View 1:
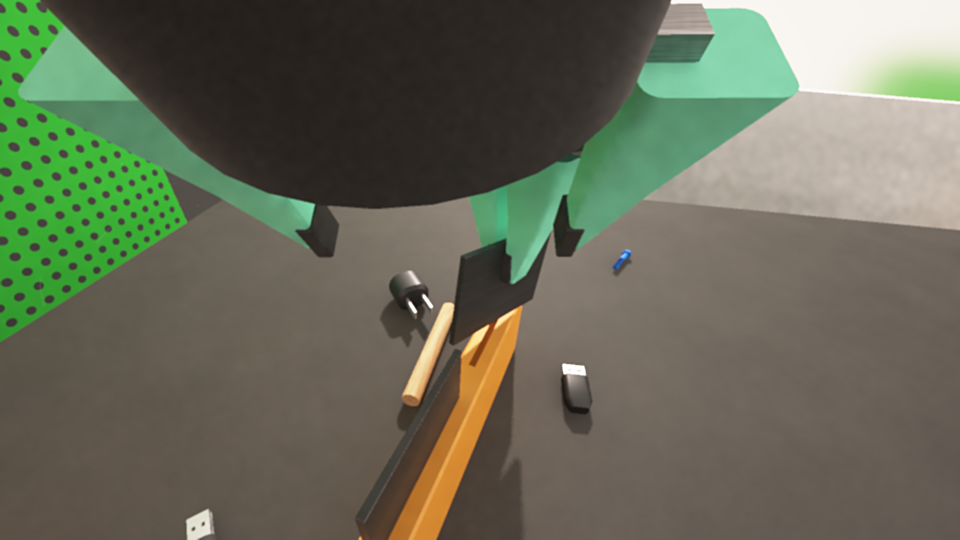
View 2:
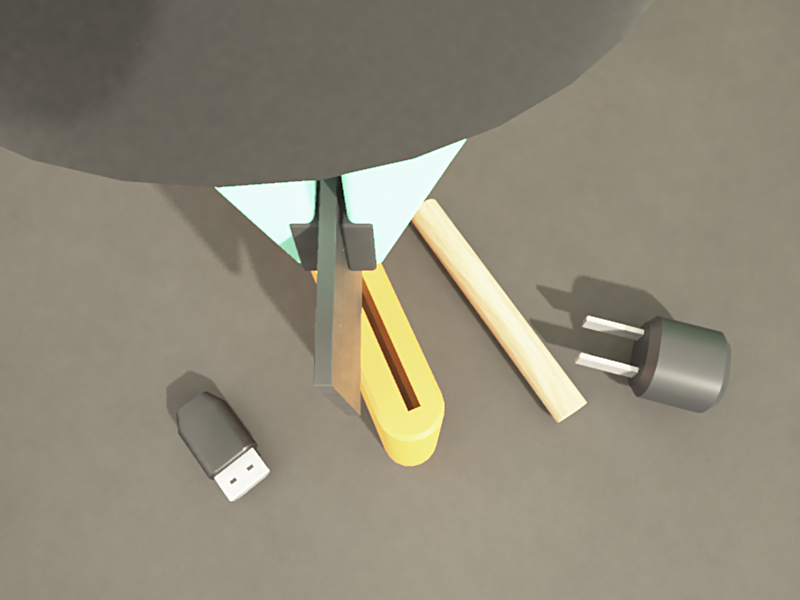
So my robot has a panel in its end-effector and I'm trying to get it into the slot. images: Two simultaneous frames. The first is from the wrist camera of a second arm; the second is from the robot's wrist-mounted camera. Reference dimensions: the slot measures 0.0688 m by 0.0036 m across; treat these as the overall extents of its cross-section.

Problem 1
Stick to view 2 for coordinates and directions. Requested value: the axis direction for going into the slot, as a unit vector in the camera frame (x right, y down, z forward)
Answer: [0.01, 0.36, 0.93]

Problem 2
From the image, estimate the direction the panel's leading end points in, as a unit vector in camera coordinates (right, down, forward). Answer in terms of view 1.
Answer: [-0.14, 0.83, 0.53]

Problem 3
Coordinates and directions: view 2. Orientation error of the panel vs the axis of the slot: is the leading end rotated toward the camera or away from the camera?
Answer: away

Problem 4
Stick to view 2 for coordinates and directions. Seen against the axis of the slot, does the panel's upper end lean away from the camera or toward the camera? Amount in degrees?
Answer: toward, 5°

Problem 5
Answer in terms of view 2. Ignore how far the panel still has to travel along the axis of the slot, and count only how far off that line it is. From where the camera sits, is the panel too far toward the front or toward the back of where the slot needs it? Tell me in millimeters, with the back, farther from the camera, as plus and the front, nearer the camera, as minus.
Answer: +1 mm

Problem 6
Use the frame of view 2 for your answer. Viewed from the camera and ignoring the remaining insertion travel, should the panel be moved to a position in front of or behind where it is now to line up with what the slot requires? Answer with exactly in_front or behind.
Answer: in_front

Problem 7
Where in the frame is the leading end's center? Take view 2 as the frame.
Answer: [356, 281]

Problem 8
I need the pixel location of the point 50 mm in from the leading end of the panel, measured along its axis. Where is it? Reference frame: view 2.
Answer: [329, 199]

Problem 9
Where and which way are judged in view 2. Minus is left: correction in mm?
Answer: 1 mm

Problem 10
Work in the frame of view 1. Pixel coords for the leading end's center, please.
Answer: [495, 318]

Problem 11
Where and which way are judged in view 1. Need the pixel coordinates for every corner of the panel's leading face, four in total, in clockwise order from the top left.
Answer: [448, 343], [528, 296], [532, 299], [453, 346]

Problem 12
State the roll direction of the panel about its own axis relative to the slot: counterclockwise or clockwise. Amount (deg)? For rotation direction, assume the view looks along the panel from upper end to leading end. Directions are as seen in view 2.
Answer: clockwise, 23°

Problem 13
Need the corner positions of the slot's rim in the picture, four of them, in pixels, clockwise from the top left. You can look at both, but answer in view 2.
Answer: [310, 188], [322, 184], [421, 406], [408, 412]

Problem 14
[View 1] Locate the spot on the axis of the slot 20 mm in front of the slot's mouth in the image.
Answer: [496, 296]

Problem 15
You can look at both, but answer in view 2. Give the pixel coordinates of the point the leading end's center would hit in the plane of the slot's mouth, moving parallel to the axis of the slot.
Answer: [357, 287]

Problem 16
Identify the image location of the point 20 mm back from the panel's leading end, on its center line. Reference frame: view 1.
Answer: [501, 290]

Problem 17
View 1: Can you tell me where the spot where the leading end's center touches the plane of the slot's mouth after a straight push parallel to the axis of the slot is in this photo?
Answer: [494, 324]

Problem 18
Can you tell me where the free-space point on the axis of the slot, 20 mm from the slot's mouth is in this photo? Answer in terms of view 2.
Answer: [356, 258]

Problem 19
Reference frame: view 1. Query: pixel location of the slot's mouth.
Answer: [493, 322]

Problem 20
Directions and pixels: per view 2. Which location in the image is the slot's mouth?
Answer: [362, 290]
